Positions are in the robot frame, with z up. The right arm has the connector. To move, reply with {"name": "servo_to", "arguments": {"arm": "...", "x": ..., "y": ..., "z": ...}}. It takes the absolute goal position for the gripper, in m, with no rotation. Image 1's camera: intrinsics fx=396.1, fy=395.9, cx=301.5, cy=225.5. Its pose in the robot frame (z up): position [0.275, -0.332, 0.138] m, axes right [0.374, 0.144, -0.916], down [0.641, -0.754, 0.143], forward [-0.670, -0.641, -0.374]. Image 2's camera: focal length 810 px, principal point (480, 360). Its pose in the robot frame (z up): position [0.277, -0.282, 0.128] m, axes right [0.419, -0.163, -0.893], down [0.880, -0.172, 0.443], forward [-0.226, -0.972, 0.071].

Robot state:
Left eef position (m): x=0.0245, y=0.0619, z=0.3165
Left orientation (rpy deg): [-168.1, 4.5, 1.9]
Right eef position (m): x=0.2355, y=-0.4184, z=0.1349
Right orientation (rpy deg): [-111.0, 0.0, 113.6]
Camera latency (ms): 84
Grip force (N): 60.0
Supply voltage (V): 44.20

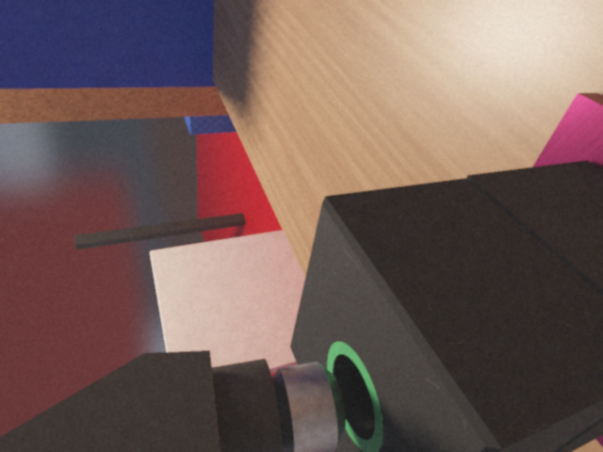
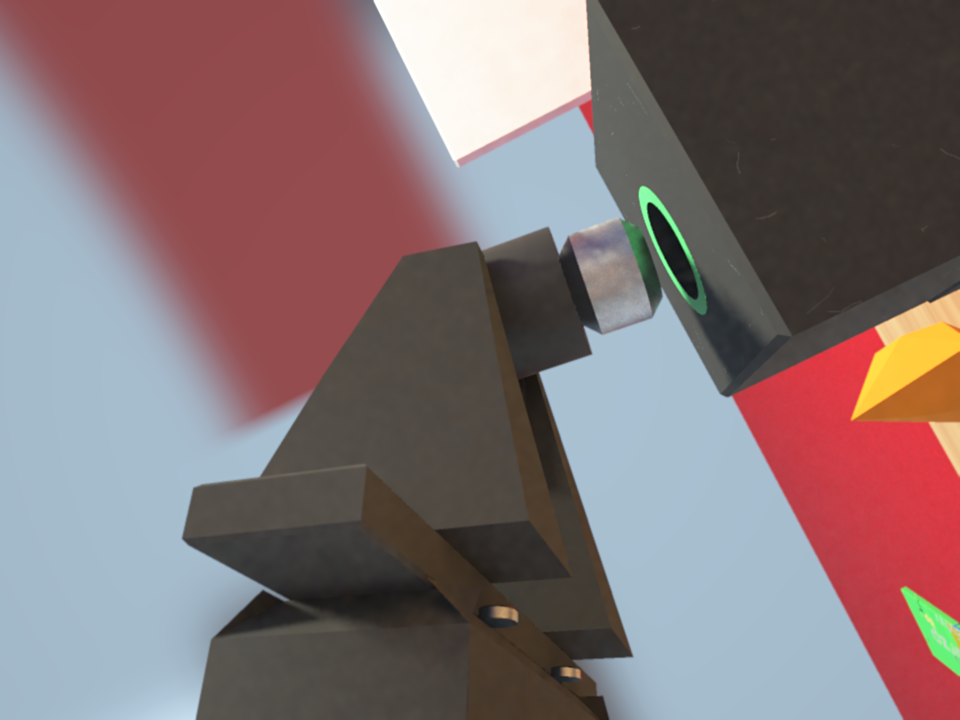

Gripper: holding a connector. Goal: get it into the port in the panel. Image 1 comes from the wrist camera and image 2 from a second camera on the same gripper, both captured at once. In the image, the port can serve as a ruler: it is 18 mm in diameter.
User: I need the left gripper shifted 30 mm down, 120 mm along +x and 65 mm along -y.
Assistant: {"name": "servo_to", "arguments": {"arm": "left", "x": 0.1445, "y": -0.0031, "z": 0.2865}}

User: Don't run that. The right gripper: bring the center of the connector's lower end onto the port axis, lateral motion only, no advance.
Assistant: {"name": "servo_to", "arguments": {"arm": "right", "x": 0.2356, "y": -0.4175, "z": 0.1349}}
